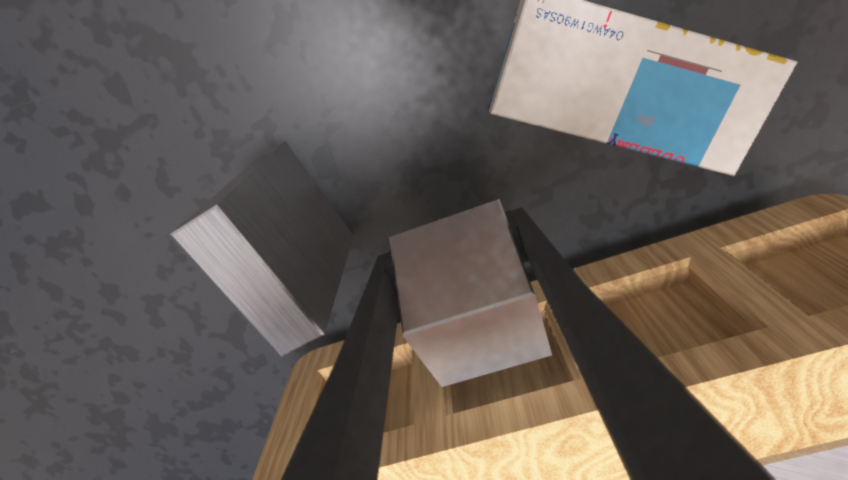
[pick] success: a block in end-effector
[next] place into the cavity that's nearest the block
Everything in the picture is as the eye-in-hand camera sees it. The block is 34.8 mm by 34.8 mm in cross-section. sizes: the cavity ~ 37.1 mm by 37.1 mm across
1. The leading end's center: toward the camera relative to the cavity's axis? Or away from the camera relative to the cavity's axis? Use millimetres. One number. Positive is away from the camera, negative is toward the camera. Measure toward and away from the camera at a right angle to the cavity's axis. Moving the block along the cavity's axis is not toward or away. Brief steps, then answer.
Leading end at (483, 323), cavity at (500, 352)
Gap along the axis ≈ 11.0 mm
Pushed straight in, it lands at (492, 349)
Its miss has a component of 6.1 px away from the camera
Scale that way ≈ 1.94 px/mm
Offset = 6.1 / 1.94 = 3.1 mm
=> +3.1

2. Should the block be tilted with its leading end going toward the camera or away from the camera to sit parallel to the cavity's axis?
Toward

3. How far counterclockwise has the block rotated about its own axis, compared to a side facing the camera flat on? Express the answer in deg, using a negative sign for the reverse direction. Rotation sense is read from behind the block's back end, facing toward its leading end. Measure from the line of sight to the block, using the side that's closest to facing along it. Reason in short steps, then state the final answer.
Across its leading end, its midline runs from (435, 338) to (532, 308)
Square to the camera, that would run from (437, 345) to (529, 302)
So it's rolled about 9° clockwise
=> -9

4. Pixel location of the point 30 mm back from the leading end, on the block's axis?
(459, 273)

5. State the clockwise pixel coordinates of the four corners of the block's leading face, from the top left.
(427, 297), (518, 268), (549, 354), (444, 385)

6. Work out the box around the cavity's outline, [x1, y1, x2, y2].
[444, 305, 572, 409]

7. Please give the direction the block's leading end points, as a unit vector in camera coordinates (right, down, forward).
[0.32, 0.59, 0.74]
